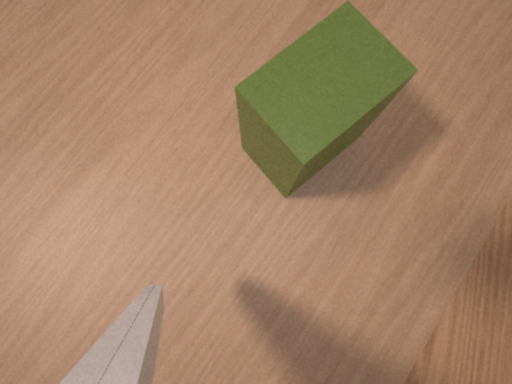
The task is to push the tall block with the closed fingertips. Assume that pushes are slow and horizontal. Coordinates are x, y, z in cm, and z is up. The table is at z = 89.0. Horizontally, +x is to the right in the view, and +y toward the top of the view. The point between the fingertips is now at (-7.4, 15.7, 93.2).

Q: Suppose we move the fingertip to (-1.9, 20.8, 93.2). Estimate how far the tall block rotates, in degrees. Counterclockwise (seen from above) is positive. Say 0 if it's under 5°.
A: 16

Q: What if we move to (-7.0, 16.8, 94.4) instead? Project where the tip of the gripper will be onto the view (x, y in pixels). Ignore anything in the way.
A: (158, 259)

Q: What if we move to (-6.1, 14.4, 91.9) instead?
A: (199, 325)
